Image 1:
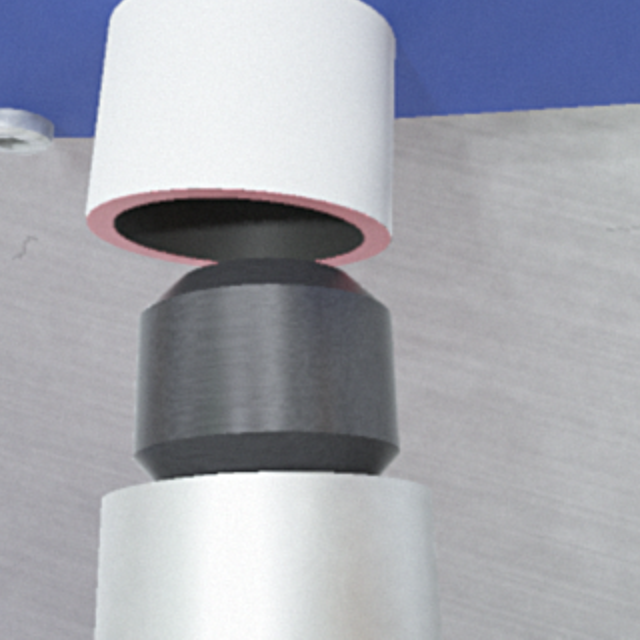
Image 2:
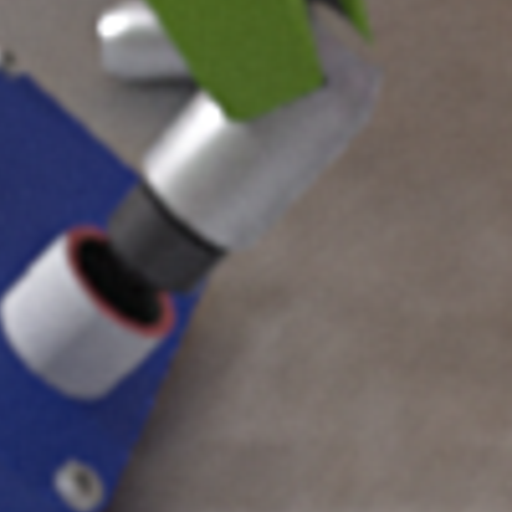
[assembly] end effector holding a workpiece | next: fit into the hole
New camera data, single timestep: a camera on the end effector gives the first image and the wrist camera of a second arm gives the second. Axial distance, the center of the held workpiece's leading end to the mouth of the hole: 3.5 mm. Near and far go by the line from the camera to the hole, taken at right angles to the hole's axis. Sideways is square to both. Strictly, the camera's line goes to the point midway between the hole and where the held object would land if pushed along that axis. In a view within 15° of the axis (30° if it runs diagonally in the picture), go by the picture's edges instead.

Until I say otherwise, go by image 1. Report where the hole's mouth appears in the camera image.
(239,233)
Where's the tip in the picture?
(264,285)
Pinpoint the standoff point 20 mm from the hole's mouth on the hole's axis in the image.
(217,540)
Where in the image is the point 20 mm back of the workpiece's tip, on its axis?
(268,602)
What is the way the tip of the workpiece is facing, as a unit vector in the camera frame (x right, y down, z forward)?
[-0.03, -0.88, 0.47]
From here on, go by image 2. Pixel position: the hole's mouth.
(119,281)
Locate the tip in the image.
(141,265)
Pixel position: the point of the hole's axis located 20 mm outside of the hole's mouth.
(205,197)
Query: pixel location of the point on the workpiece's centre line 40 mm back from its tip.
(312,75)
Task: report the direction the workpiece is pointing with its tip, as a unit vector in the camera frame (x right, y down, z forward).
[-0.64, 0.70, 0.32]
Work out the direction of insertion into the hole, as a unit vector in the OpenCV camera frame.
[-0.66, 0.64, 0.39]
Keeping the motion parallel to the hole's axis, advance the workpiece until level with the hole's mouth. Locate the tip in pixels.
(126,280)
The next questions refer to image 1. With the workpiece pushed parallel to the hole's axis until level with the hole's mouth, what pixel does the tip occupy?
(267,235)
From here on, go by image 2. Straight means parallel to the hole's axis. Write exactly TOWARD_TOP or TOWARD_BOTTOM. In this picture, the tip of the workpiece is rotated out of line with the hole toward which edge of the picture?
TOWARD_BOTTOM
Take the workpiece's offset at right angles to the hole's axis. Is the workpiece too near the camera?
No
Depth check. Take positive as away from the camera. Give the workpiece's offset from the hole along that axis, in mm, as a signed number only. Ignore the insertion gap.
+2.0
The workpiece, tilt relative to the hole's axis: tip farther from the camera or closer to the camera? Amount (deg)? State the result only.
closer, 5°
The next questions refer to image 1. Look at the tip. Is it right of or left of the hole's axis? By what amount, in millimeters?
right, 2.0 mm
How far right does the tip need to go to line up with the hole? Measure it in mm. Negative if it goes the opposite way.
-2.0
